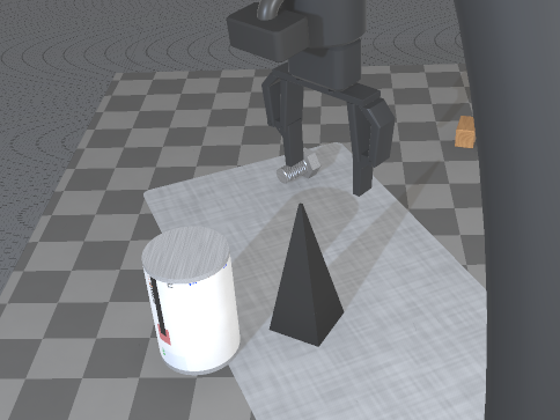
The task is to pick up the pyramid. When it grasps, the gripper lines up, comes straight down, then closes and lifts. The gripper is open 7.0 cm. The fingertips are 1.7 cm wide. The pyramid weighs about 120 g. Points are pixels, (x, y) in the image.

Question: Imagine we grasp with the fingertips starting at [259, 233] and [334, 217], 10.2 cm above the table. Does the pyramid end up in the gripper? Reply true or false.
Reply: false
